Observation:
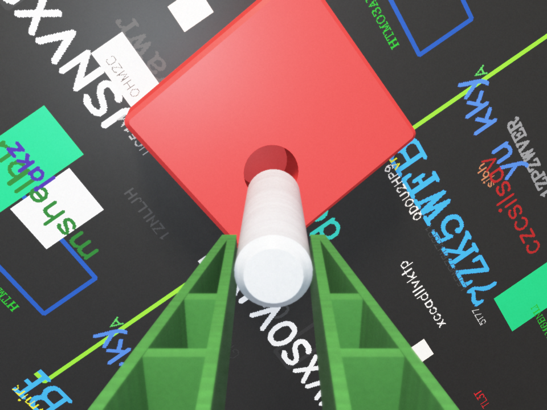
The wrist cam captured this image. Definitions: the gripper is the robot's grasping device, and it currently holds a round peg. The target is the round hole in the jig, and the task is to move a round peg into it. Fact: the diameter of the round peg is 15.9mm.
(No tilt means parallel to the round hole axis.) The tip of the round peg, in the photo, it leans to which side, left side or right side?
right
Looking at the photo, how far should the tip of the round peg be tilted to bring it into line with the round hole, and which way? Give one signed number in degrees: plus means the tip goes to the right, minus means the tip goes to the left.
-11°
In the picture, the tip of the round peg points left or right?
right
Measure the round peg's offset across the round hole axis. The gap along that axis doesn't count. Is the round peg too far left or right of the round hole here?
left
